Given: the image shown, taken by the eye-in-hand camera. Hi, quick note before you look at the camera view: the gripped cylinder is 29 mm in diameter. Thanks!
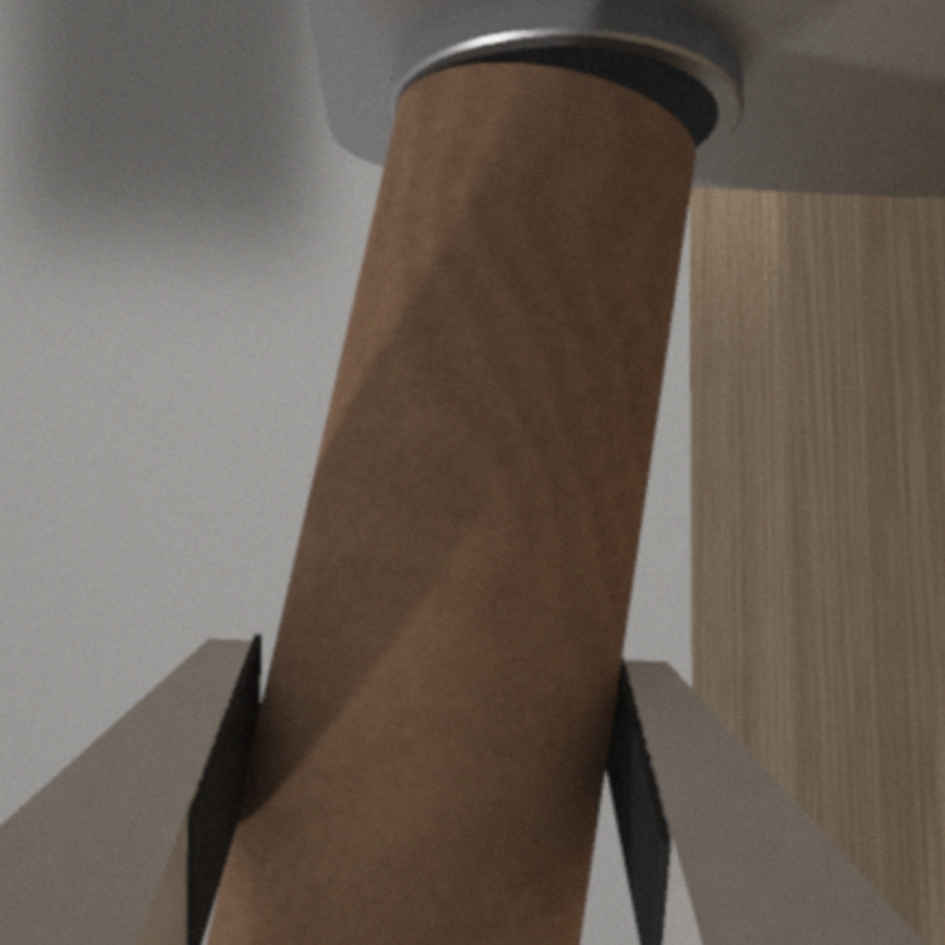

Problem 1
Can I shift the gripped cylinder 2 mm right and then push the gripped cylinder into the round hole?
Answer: No. Tilt the gripped cylinder's tail end 8° right, pivoting on its tip. Then make that move, and guide it straight in.
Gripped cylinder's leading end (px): (544, 140)
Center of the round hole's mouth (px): (564, 119)
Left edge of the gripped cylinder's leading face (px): (398, 119)
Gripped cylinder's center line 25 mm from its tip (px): (497, 387)
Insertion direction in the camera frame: [0.05, -0.95, 0.30]
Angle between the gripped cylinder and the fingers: 62°
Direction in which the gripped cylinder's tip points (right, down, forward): [0.19, -0.93, 0.30]
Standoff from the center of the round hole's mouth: 2 mm
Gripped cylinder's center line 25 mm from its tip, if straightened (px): (537, 393)
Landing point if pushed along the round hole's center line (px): (544, 119)
